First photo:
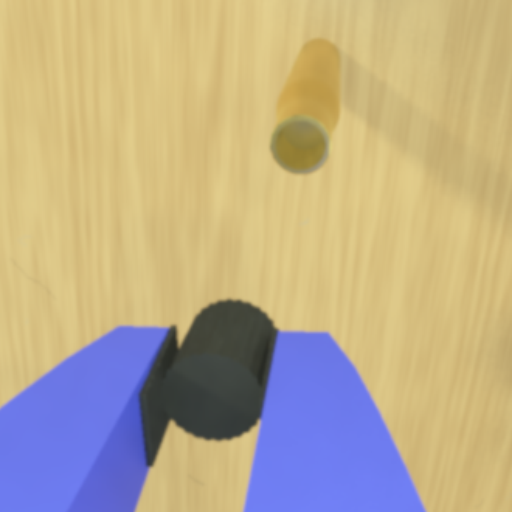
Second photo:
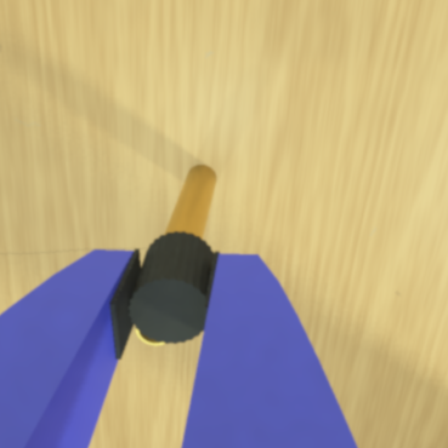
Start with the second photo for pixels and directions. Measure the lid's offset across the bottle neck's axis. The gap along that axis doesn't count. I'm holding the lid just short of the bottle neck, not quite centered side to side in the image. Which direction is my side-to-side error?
Rightward.
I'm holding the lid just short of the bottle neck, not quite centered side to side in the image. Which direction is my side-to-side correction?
Leftward.
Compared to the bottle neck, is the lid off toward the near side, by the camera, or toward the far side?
Toward the near side, 31.3 mm.
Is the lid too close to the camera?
Yes.
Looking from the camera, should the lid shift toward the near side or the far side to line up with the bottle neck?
Far side
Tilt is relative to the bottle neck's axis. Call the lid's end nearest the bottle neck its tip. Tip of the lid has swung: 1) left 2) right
1
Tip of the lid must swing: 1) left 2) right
2
